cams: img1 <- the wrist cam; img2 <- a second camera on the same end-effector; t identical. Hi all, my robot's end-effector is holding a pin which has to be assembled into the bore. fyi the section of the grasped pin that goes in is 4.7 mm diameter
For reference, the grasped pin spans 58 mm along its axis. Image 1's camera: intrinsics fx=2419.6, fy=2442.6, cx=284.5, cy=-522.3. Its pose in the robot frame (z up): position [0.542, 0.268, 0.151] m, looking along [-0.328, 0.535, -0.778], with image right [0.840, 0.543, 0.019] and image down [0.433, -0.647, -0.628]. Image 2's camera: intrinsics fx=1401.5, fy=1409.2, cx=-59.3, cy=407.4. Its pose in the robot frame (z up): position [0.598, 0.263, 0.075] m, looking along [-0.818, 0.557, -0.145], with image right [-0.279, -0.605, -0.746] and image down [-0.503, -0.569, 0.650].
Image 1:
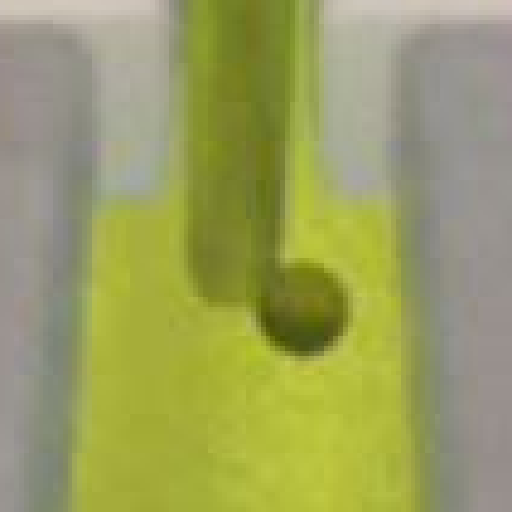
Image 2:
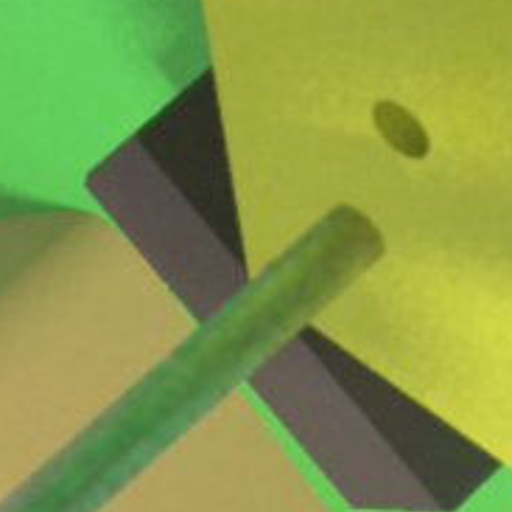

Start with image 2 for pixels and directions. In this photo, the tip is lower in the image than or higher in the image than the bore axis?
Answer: lower
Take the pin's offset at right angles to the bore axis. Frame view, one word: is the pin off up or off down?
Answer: down
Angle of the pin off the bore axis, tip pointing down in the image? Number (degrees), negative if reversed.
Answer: 0
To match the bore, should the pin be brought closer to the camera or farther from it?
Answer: Closer
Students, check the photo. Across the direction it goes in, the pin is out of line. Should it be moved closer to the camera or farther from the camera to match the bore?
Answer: Closer
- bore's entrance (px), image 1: (302, 308)
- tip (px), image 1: (233, 263)
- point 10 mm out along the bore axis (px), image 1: (307, 235)
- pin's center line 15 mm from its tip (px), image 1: (237, 137)
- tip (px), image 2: (358, 230)
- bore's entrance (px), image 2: (400, 129)
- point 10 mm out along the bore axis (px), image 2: (297, 221)
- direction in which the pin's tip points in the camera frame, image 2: [0.75, -0.64, 0.15]
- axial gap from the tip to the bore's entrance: 6 mm
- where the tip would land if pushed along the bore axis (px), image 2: (424, 172)
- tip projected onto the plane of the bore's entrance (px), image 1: (233, 310)
